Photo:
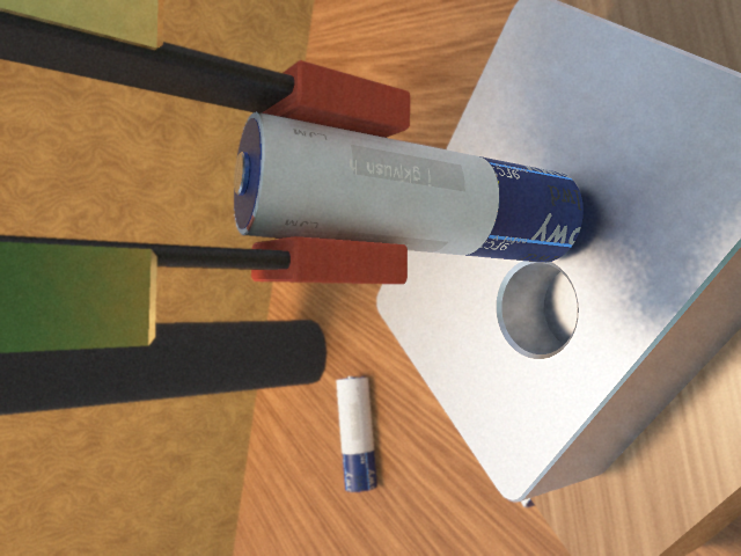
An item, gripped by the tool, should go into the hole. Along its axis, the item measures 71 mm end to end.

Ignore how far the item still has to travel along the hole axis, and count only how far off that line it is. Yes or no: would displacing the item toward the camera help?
No
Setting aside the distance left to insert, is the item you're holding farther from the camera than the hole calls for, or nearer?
Nearer
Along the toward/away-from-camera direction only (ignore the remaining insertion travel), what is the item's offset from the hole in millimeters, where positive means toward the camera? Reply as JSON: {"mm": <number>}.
{"mm": 5.1}
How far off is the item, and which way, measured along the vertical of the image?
21.8 mm toward the top
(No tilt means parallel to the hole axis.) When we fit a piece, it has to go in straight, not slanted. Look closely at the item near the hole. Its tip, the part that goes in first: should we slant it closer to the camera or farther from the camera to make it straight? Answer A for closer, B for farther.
B
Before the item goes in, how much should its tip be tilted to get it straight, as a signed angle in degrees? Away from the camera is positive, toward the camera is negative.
+7.8°
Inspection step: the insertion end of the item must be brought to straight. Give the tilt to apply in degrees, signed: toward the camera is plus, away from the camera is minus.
-7.8°
